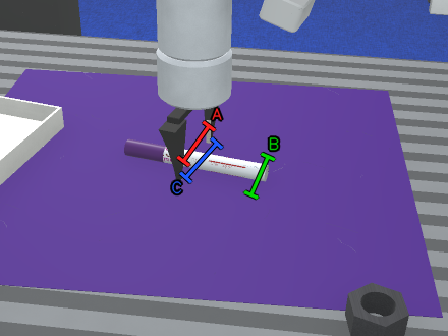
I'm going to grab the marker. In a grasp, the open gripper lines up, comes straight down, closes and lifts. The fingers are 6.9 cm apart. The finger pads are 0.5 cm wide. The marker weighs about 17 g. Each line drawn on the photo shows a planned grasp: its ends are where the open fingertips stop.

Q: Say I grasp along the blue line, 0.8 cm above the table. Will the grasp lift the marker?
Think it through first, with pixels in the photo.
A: Open fingertips: [185, 177] and [216, 143]
Way in: clear.
The fingers overlap it by 0.8 cm from their tips.
Width at the pads: 1.5 cm
Once gripped, the pads press on it about 10° from head-on.
Weight: about 17 g
Center of mass: [195, 159], 0.6 cm horizontally from the middle of where it's gripped
The pads can hold that.
Answer: Yes
